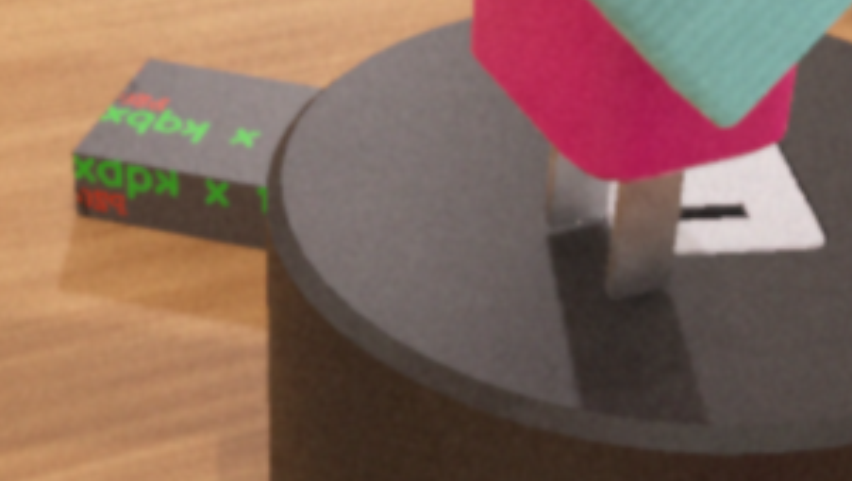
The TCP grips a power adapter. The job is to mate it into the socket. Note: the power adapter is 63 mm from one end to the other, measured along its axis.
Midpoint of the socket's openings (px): (695, 178)
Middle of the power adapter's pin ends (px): (605, 254)
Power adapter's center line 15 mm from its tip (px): (619, 124)
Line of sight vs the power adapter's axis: 54°
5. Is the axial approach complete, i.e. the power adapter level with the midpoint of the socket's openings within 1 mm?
Yes
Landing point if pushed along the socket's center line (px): (605, 258)
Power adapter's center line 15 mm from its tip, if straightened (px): (619, 122)
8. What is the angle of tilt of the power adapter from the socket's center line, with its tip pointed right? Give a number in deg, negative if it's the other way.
0
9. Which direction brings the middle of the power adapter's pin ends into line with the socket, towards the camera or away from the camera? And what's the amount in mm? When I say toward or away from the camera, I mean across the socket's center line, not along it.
16 mm away
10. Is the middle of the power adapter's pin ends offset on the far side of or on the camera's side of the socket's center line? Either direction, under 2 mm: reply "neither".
Camera's side
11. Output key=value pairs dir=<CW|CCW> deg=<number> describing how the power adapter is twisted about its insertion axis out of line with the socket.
dir=CCW deg=17
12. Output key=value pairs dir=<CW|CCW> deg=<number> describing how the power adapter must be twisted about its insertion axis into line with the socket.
dir=CW deg=17
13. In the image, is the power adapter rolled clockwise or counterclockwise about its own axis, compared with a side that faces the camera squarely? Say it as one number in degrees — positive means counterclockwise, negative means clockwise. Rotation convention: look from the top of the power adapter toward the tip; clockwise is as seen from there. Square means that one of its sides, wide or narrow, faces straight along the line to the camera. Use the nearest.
32
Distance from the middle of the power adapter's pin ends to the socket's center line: 18 mm
